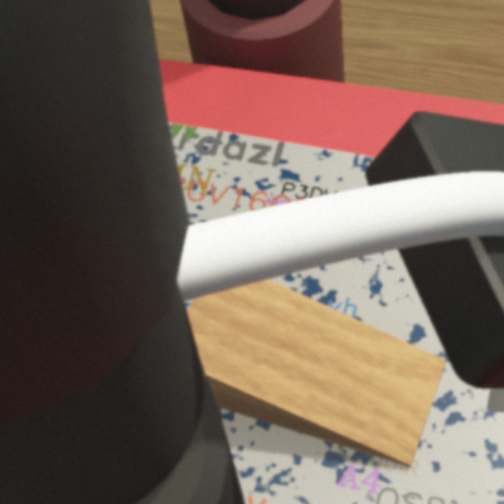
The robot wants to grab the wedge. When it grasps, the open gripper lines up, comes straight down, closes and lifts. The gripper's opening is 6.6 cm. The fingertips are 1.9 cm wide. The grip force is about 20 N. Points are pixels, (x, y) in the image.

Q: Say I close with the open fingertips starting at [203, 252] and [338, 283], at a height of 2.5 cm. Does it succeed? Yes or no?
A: No
